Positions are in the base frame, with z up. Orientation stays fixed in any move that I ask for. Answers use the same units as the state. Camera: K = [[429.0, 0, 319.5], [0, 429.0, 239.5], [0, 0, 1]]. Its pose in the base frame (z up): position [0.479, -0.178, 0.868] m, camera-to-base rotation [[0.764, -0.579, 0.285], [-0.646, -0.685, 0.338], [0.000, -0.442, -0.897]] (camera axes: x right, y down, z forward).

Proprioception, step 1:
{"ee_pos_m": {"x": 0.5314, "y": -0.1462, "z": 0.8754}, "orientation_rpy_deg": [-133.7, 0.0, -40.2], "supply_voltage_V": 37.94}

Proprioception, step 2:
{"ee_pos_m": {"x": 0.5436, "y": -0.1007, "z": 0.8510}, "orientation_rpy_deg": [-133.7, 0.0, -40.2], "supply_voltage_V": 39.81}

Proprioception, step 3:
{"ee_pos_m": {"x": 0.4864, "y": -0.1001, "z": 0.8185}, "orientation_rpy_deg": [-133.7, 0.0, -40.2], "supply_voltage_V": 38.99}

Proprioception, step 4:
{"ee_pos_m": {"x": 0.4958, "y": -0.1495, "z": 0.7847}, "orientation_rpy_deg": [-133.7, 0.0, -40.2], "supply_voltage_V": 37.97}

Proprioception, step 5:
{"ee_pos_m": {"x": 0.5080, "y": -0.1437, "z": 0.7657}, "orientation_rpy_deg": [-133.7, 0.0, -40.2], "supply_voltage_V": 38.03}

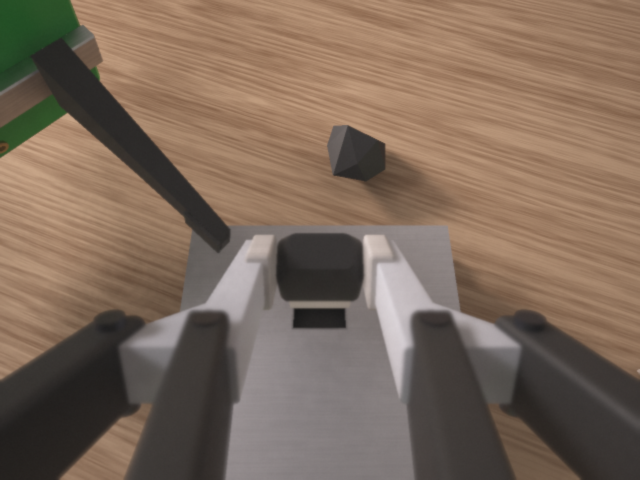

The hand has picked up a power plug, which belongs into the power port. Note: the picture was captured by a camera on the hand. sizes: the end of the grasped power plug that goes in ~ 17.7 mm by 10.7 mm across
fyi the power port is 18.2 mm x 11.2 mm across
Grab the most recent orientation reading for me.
[-133.7, 0.0, -40.2]
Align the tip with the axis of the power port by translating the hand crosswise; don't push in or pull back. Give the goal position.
{"x": 0.5078, "y": -0.1437, "z": 0.7657}
